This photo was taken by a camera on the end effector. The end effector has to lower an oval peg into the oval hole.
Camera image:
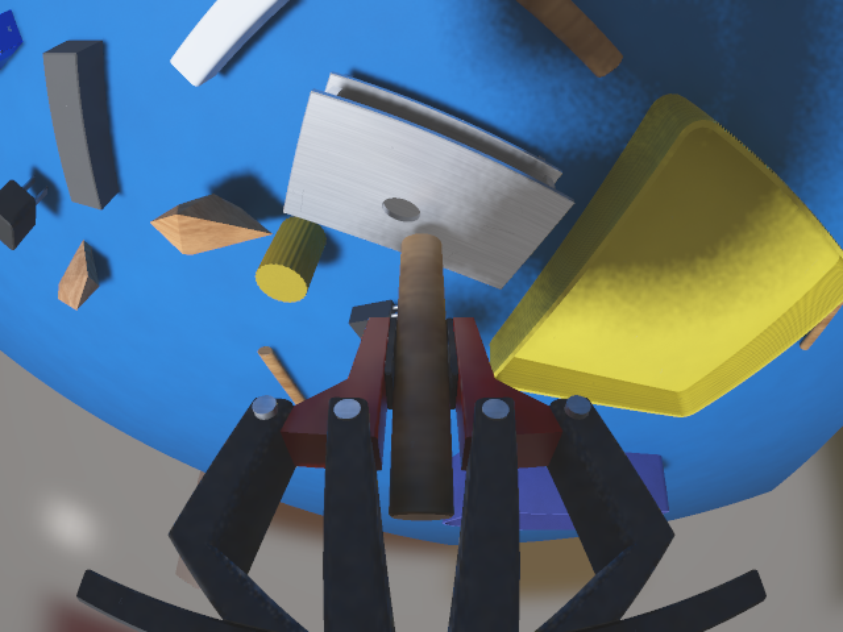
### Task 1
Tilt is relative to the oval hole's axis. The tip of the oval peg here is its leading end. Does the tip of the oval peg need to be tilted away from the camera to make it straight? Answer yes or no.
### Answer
no
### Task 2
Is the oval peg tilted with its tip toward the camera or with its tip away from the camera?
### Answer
It's tilted 2° with its tip away from the camera.
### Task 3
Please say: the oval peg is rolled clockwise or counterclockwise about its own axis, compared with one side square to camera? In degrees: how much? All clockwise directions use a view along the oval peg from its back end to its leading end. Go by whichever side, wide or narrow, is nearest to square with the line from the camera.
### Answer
0°
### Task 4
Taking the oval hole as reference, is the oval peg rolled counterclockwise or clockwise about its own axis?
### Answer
counterclockwise
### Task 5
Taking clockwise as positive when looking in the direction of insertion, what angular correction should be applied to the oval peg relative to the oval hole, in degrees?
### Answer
23°
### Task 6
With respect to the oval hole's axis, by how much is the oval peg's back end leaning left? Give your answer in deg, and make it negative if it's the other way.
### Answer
-5
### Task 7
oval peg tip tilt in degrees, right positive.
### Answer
-5
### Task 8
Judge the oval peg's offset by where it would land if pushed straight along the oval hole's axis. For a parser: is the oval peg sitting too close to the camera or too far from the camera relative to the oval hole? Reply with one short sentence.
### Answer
It is too far from the camera.
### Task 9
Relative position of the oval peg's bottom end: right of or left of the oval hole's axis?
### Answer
right
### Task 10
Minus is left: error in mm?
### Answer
7 mm
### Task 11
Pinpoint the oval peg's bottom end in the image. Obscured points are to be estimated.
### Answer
(421, 243)
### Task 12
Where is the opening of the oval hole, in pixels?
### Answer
(401, 210)
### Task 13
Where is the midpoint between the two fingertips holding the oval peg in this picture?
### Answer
(421, 335)
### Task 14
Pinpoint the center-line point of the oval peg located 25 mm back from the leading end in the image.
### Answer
(421, 307)
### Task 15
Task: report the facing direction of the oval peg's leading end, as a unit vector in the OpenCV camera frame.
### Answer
[0.00, -0.76, 0.65]
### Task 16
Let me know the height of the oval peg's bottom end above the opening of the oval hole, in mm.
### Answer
8 mm
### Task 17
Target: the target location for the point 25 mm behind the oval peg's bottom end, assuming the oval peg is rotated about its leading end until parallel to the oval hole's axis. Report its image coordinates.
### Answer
(412, 309)
